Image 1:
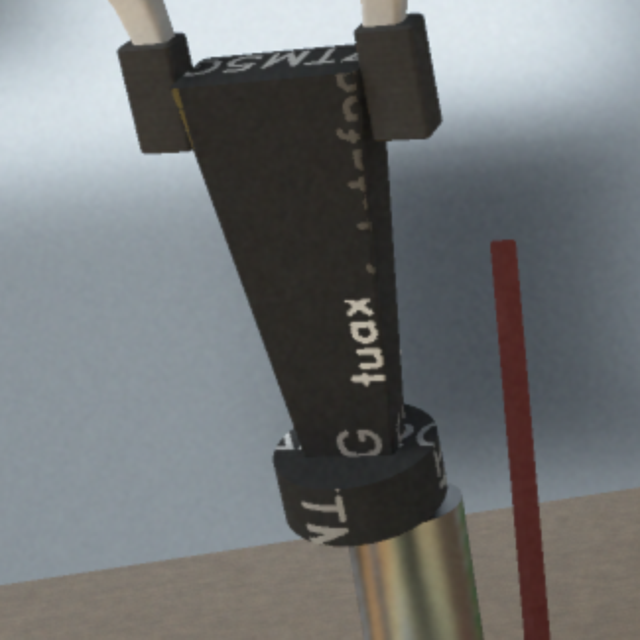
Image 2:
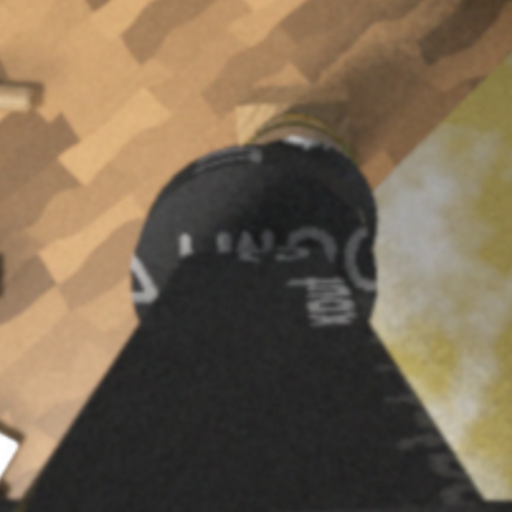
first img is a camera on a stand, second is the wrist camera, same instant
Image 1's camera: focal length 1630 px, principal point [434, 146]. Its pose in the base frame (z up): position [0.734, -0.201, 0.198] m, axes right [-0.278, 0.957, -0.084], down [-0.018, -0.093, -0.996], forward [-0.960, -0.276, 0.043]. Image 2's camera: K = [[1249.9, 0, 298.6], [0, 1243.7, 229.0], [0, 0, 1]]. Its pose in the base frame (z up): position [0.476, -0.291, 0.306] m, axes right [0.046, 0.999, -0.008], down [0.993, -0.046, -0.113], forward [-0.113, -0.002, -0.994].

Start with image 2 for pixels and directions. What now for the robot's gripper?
Swing the grasped component's tail end 9.5° up in the image, pivoting on its leading end. Move the grasped component 5 mm right and 4 mm up in the image. Then slide it straight on.
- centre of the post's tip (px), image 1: [402, 503]
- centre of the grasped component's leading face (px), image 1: [366, 499]
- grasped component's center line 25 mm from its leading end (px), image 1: [340, 374]
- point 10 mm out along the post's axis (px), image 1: [394, 450]
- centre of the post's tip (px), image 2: [294, 221]
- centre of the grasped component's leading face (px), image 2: [254, 255]
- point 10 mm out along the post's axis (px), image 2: [294, 230]
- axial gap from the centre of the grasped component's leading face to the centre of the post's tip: 3 mm
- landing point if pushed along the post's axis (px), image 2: [255, 253]
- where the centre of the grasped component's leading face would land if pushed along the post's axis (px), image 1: [368, 513]
